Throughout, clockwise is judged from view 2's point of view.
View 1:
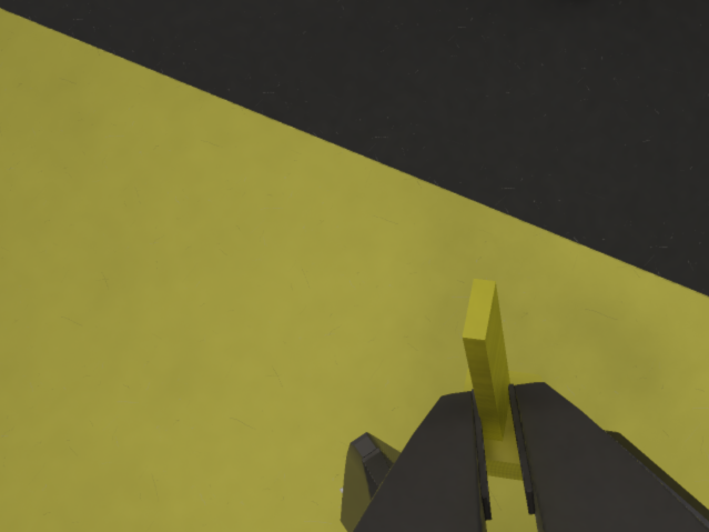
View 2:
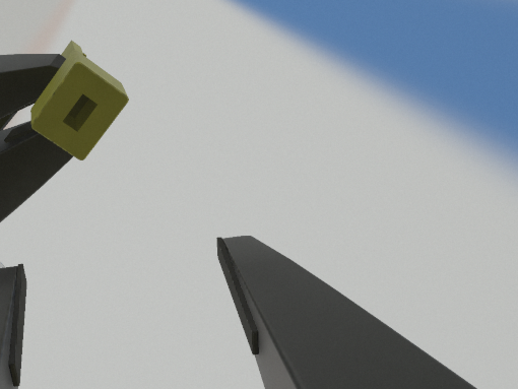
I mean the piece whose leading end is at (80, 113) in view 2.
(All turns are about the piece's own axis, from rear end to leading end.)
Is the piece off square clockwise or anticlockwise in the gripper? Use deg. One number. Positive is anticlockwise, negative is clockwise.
17
